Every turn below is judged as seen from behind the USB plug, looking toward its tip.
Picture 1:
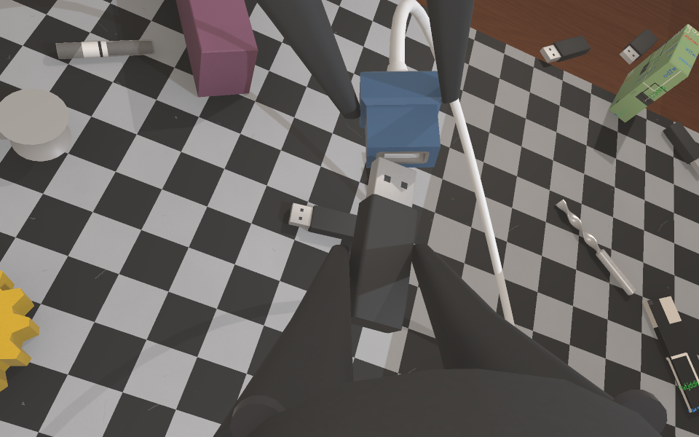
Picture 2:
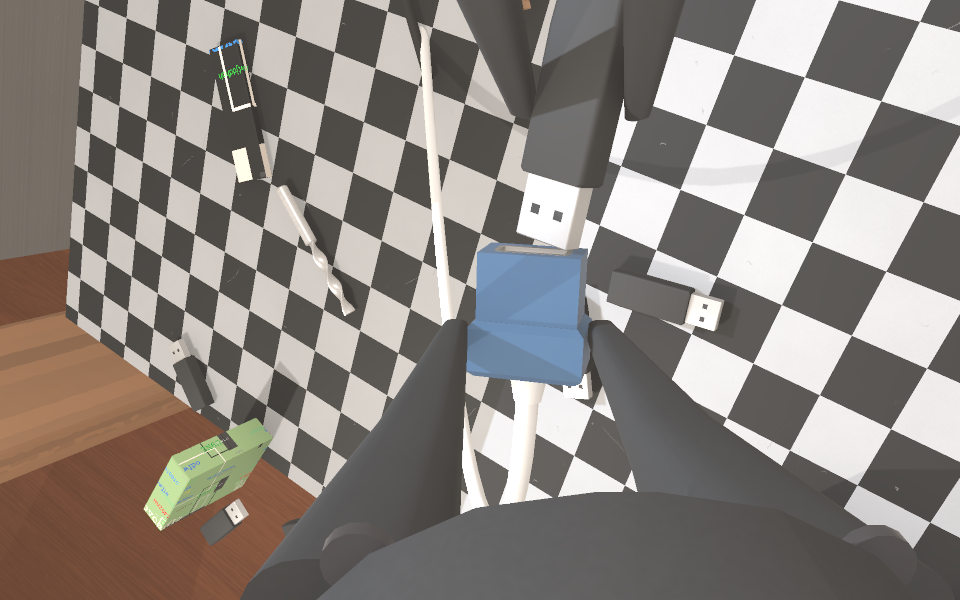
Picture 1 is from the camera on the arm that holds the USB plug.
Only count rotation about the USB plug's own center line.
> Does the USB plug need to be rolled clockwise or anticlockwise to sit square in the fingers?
Anticlockwise
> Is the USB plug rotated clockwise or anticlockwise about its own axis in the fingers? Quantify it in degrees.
26° clockwise
